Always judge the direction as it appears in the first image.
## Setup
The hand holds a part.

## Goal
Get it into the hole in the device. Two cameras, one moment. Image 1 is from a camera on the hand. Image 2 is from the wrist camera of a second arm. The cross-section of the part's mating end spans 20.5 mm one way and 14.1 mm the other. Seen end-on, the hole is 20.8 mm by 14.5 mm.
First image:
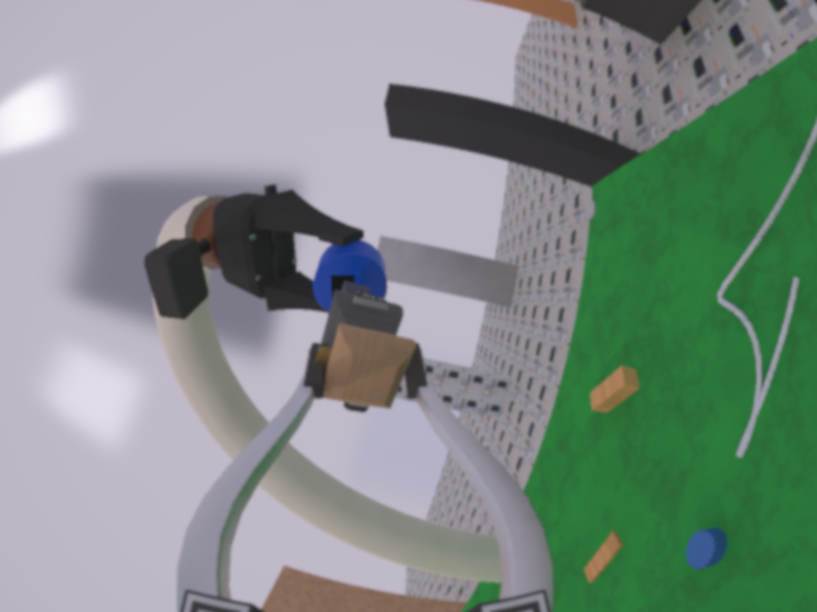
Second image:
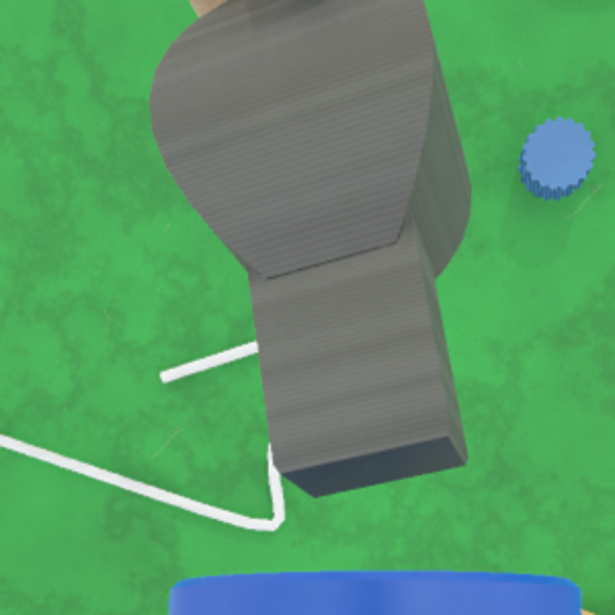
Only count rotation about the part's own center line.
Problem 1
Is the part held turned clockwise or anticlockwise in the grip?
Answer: clockwise
